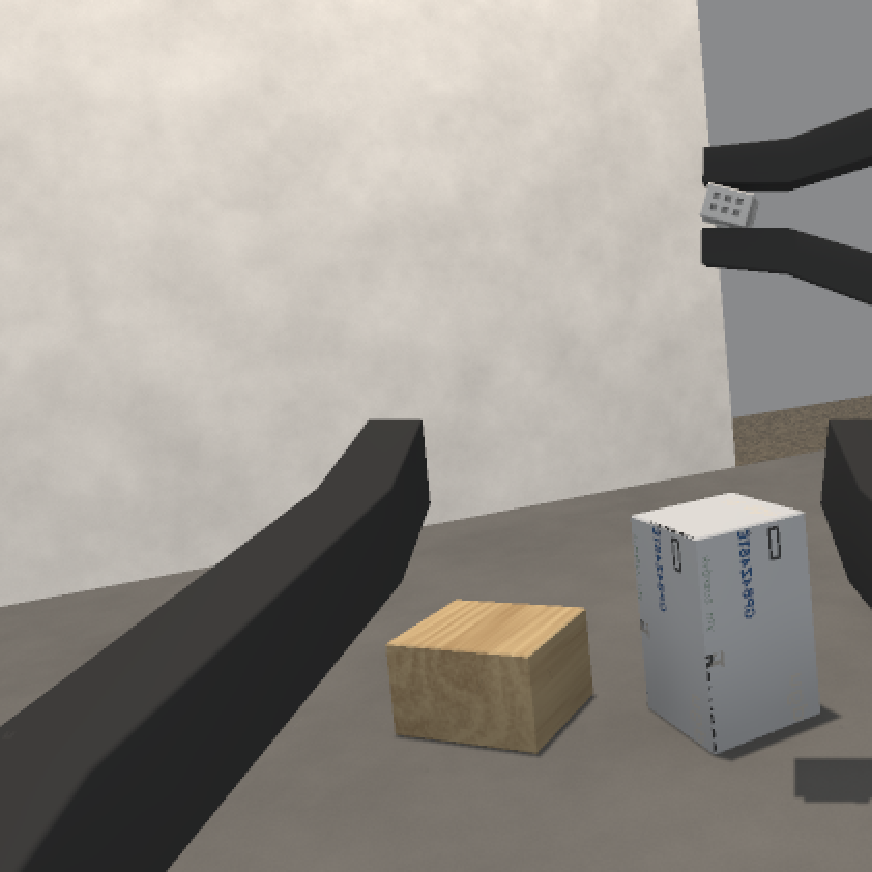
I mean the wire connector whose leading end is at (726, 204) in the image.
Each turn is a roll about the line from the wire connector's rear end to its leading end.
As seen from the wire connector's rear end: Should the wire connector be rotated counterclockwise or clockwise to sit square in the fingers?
clockwise
